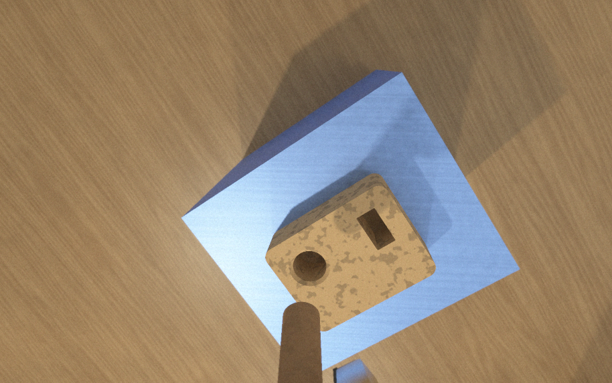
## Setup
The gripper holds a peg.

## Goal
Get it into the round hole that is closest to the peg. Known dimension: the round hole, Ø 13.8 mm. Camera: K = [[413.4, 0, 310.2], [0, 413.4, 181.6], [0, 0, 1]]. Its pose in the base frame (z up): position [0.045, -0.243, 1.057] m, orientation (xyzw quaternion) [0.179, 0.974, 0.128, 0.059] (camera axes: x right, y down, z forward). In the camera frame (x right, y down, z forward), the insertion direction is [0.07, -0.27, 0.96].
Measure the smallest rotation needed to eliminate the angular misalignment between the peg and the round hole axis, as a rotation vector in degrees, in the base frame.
[8, 1, 0]
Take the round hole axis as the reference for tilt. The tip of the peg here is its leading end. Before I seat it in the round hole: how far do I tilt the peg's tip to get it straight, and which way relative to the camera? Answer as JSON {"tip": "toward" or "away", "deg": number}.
{"tip": "away", "deg": 6.7}
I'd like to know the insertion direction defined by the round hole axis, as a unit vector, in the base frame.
[0.00, 0.00, -1.00]
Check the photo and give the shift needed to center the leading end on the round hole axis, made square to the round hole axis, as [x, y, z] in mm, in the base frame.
[-0.2, 0.2, 0.0]
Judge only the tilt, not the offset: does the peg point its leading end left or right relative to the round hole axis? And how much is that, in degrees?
left, 5.4°
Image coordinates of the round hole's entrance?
[309, 267]
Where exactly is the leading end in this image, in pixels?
[301, 316]
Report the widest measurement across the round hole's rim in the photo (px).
34 px
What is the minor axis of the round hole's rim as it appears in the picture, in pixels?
30 px
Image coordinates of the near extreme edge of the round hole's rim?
[311, 252]
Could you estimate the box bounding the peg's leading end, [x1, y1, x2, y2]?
[282, 301, 319, 331]
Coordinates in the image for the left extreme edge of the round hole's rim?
[292, 265]
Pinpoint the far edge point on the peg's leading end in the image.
[298, 331]
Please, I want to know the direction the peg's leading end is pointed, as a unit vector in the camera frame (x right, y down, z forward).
[-0.01, -0.39, 0.92]
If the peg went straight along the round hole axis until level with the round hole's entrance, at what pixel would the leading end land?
[308, 267]
